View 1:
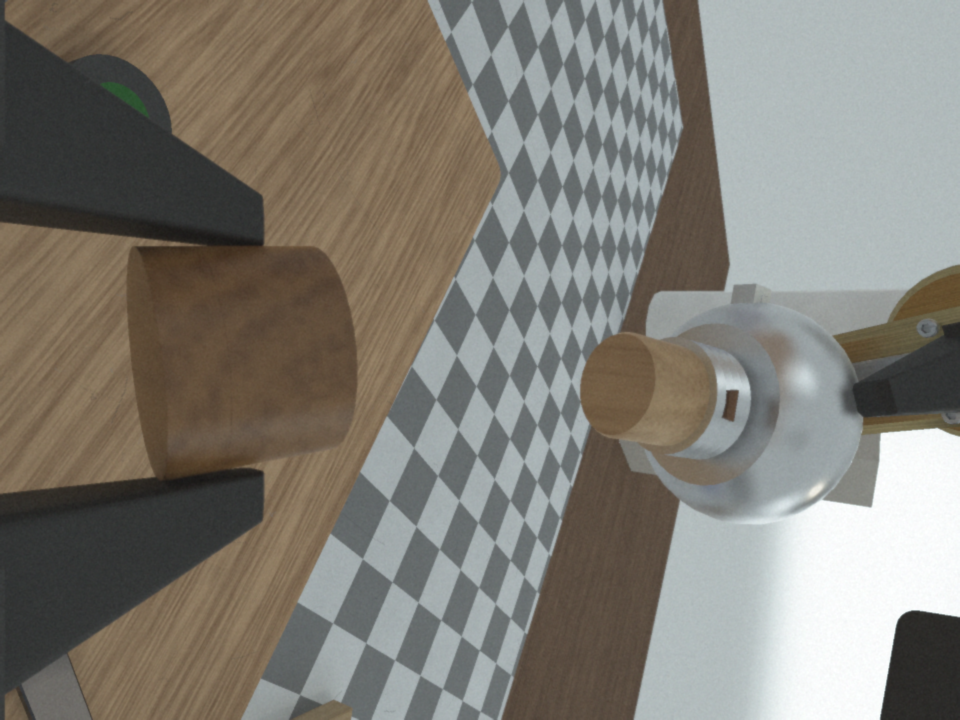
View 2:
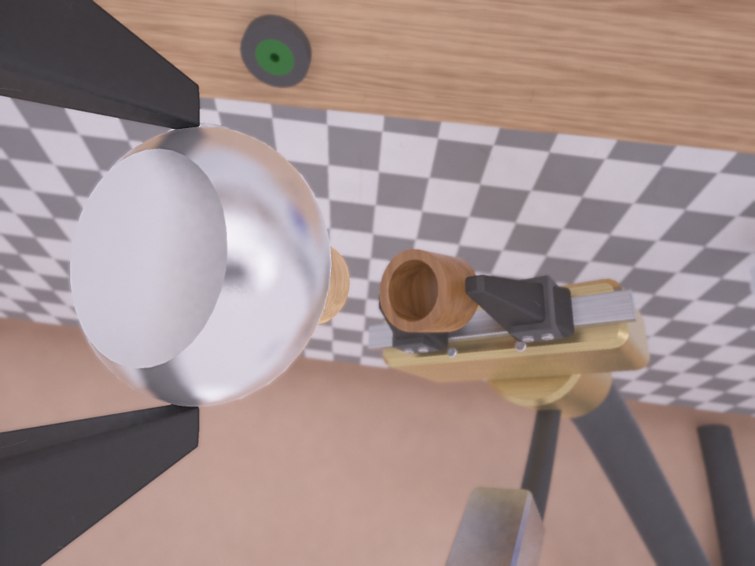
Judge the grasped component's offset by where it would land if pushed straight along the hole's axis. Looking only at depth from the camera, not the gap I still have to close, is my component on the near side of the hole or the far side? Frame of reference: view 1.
It's on the near side.

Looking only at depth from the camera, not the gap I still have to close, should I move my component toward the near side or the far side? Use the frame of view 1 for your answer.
Toward the far side.

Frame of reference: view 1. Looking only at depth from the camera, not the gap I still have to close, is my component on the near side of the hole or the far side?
It's on the near side.

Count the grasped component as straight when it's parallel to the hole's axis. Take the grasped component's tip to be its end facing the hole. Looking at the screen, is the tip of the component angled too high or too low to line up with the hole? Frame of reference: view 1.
Too high

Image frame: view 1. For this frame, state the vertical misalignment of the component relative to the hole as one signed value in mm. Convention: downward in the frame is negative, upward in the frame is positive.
-13 mm

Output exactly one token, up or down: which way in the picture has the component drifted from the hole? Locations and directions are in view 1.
down
